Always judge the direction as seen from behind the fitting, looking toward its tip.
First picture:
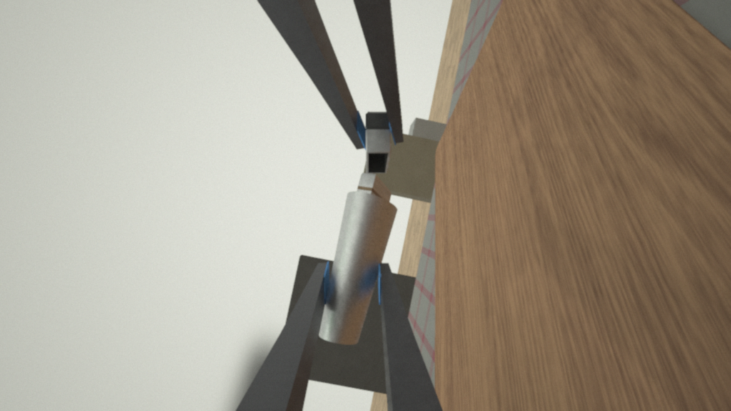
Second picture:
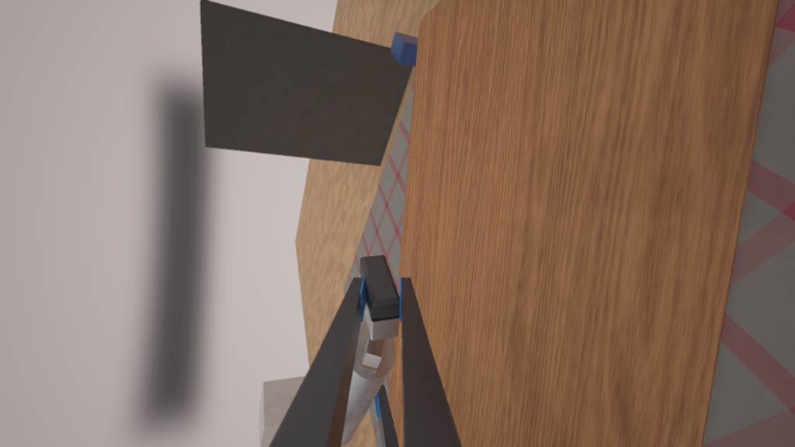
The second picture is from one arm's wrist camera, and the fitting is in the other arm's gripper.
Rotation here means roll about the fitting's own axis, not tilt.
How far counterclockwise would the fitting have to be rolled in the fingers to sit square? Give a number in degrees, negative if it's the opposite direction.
-20.3
